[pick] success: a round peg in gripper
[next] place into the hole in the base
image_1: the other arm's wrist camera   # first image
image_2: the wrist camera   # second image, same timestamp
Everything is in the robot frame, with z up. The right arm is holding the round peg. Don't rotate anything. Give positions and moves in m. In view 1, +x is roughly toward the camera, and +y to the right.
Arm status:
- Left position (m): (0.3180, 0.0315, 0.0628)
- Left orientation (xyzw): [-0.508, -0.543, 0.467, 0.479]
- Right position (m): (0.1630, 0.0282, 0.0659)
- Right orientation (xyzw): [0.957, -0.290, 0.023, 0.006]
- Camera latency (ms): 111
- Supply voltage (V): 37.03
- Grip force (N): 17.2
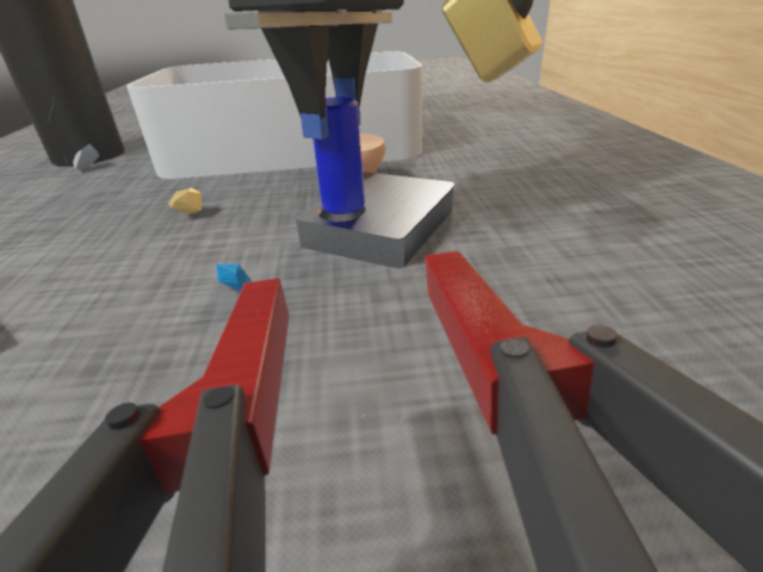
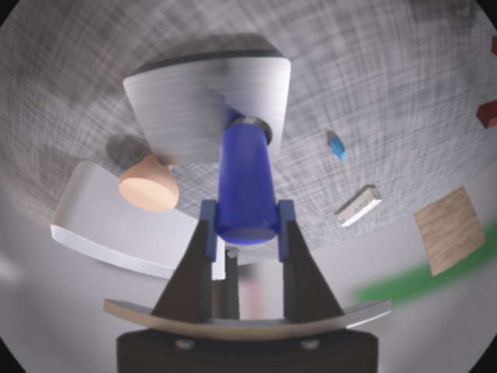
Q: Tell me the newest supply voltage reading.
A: 37.03 V
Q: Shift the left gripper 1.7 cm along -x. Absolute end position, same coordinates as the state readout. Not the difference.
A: (0.3010, 0.0315, 0.0628)
